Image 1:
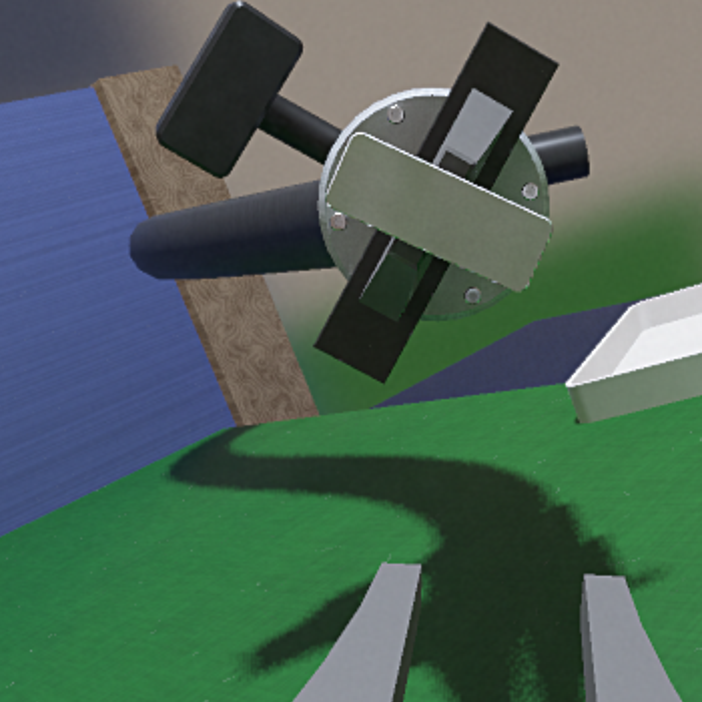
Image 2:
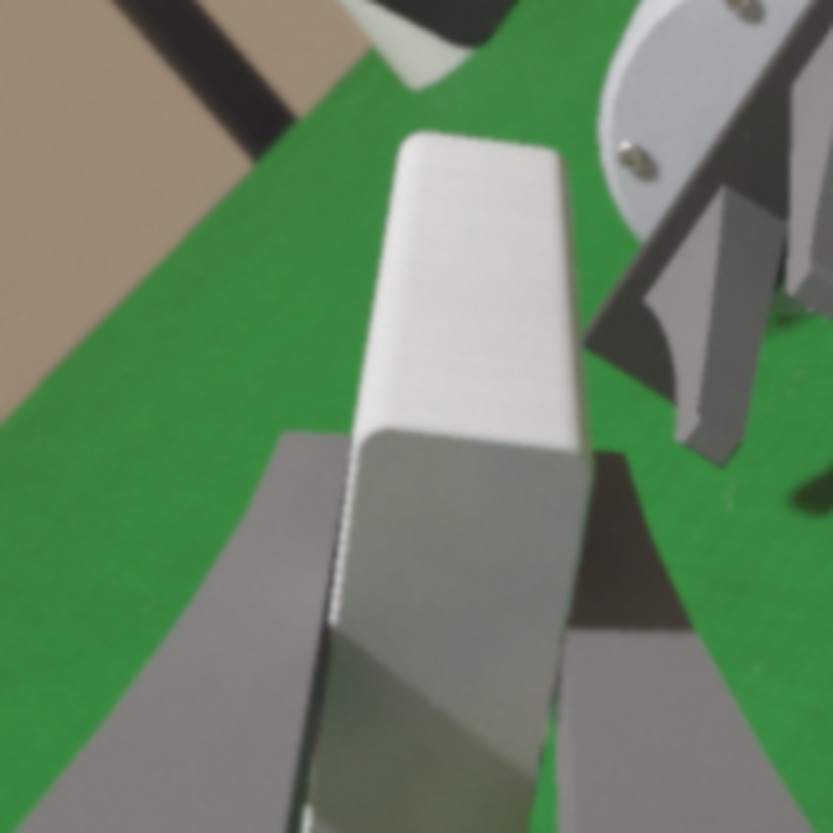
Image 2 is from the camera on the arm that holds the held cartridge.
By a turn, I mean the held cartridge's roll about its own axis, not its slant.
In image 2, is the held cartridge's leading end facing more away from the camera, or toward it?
away

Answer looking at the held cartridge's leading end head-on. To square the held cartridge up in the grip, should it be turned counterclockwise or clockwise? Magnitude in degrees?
4° clockwise

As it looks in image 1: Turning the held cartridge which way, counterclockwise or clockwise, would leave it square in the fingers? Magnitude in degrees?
4° clockwise
